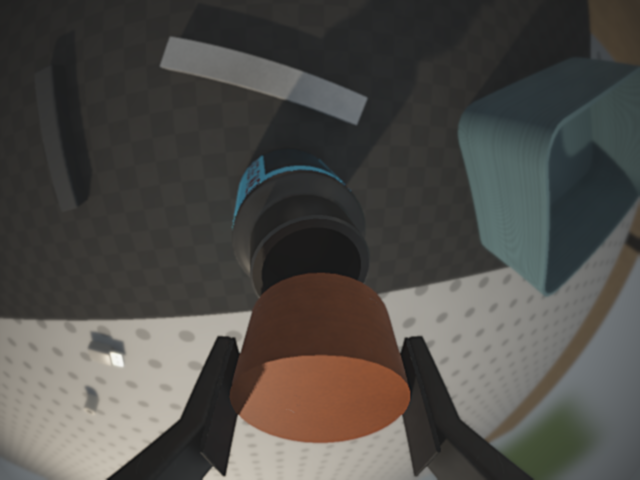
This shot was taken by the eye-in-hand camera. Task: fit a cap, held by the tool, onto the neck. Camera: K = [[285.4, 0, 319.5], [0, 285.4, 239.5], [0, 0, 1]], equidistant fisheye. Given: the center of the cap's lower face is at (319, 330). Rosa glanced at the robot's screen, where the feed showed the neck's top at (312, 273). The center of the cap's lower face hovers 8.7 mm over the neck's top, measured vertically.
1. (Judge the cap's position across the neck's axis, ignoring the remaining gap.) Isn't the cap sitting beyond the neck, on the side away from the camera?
Yes
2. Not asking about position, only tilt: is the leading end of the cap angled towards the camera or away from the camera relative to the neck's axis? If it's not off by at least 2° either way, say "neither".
Away
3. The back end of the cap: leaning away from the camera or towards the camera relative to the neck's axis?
Towards
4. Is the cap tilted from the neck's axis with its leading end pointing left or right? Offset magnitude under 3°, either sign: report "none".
Right
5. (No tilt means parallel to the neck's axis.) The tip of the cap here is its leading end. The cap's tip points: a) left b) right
b
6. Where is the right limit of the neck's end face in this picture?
(368, 256)
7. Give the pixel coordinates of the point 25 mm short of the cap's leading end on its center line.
(319, 405)
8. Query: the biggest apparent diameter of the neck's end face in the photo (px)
118 px
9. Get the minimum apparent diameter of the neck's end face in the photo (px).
96 px
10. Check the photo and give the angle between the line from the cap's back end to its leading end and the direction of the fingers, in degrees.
0°
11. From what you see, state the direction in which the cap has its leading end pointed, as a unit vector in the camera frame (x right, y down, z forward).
[0.00, -0.45, 0.89]
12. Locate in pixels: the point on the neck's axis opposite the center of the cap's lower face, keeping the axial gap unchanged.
(319, 292)
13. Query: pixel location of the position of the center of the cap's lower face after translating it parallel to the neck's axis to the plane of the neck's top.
(314, 310)
